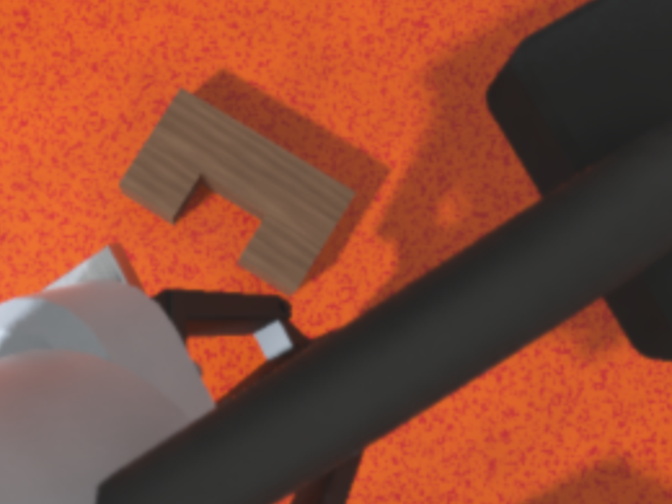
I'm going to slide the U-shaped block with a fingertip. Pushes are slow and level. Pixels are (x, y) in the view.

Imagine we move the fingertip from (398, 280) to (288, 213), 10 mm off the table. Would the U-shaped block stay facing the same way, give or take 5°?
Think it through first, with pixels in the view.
In the view, it goes mostly left.
The center of mass is at (239, 188).
The push's line passes through the center of mass.
Pushing left, through the center of mass, slides it with almost no turn.
Answer: Yes.
